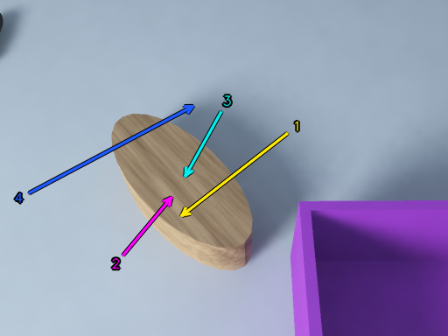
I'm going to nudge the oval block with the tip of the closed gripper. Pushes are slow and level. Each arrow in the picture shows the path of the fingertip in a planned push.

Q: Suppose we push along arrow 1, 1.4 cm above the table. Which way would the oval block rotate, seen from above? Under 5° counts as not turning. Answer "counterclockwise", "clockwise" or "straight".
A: clockwise
